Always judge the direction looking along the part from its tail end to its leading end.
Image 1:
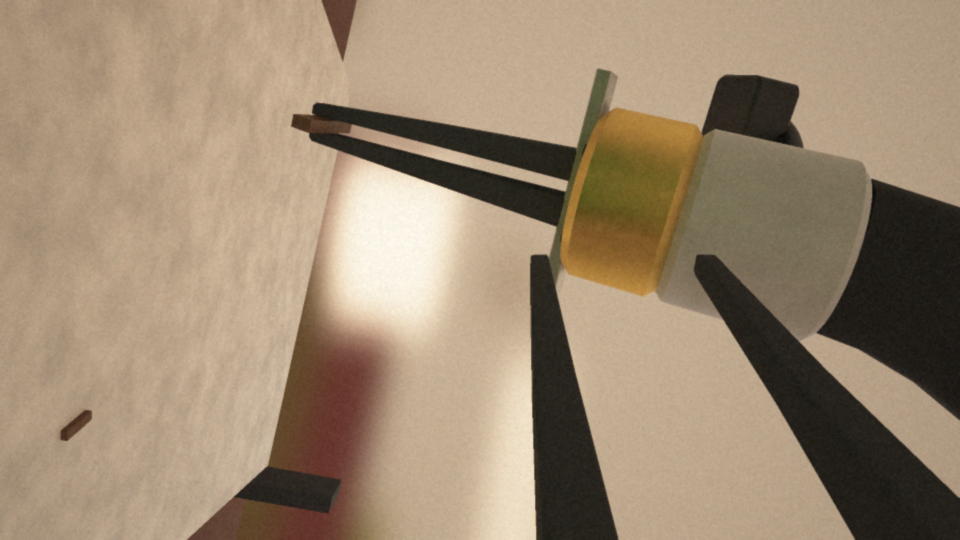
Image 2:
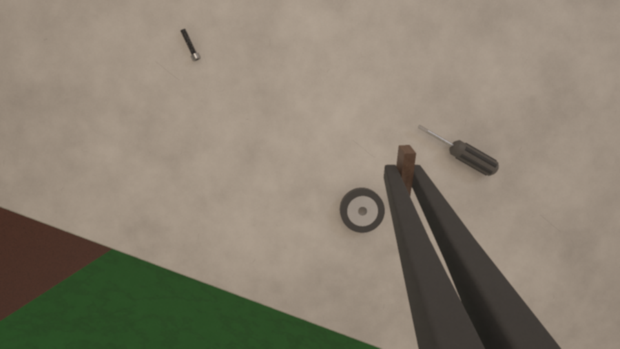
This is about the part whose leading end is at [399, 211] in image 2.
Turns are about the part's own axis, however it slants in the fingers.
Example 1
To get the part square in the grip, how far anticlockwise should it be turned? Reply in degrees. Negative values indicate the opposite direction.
-4.8
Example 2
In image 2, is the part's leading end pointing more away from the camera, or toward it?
Away
